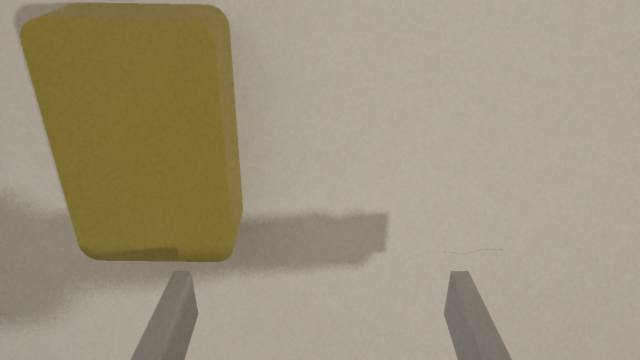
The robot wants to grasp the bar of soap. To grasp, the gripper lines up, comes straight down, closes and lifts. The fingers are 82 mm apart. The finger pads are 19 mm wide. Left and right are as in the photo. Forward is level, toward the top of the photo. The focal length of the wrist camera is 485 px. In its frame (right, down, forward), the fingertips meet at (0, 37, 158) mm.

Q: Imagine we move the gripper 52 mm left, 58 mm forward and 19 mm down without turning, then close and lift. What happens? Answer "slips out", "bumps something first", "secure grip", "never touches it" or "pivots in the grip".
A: secure grip

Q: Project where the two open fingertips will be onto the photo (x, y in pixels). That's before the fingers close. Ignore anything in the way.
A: (11, 103) and (284, 103)

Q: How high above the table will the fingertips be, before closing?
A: 19 mm
